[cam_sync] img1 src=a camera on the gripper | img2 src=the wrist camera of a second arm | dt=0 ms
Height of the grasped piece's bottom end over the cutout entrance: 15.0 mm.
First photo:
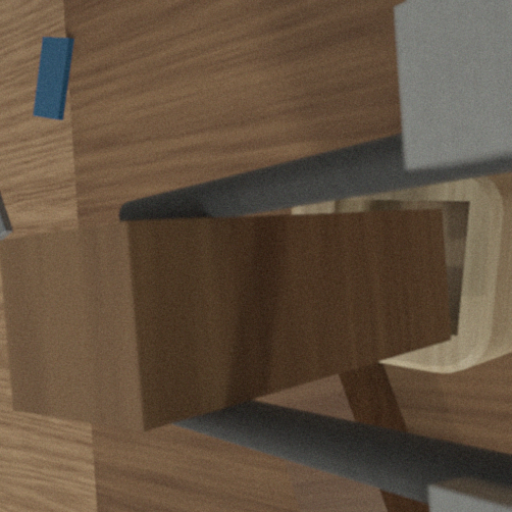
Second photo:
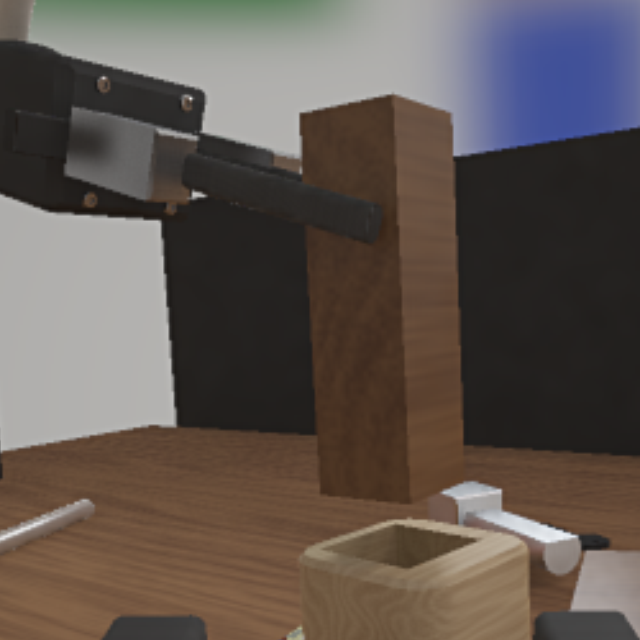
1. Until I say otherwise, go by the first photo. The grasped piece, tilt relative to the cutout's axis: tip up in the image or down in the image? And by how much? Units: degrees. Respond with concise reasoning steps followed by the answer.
Tip at (378, 277)
50 mm back along its center line: (257, 296)
If it were straight, that would be at (257, 296)
The difference has a component of 0.0 px up in the image
At about 5.06 px/mm, that's 0.0 / 5.06 = 0.0 mm
Its tail end leans asin(0.0 / 50) = 0° that way
So: 0°

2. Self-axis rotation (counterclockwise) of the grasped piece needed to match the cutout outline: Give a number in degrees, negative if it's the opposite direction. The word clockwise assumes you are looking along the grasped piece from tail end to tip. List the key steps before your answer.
Across its tip, its midline runs from (374, 216) to (383, 338)
Matched to the cutout, that would run from (383, 215) to (374, 337)
So it's rolled about 8° counterclockwise
So: -8

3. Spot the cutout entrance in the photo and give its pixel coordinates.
(392, 263)

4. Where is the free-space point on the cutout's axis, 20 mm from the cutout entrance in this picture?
(353, 269)

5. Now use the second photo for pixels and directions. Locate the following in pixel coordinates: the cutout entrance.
(401, 544)

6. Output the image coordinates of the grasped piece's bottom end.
(393, 488)

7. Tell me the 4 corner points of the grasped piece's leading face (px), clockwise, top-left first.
(320, 495), (379, 475), (464, 482), (410, 504)

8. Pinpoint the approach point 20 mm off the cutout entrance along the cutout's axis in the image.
(398, 473)

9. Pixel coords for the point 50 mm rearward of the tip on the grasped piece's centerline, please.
(385, 309)

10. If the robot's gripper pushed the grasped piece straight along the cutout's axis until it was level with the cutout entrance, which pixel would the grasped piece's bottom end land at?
(396, 540)

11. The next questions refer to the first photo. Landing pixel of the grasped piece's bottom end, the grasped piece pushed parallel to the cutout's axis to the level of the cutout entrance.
(407, 273)
